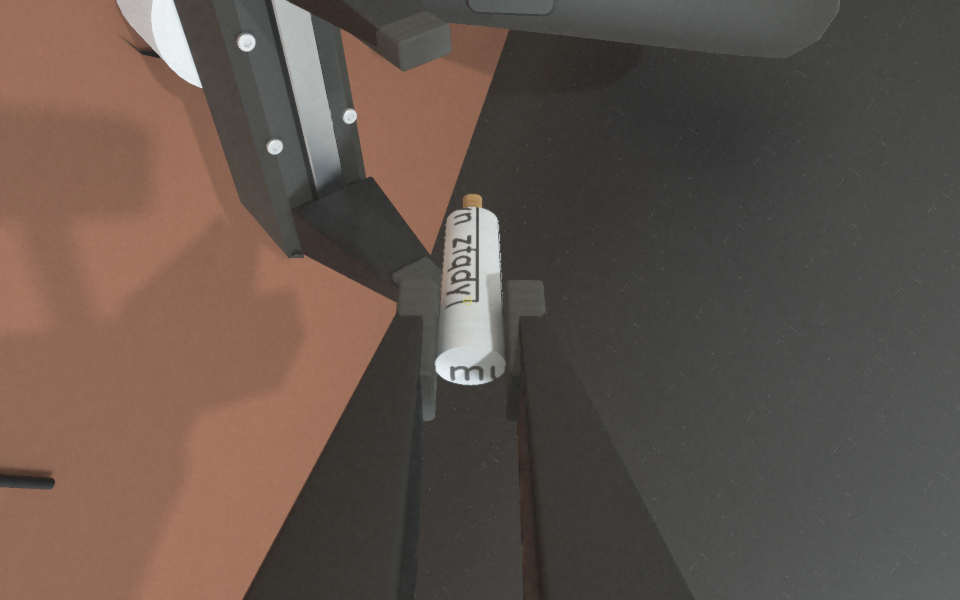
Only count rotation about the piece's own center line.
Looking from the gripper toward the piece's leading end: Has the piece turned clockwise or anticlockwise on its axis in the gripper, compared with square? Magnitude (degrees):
anticlockwise, 1 degree
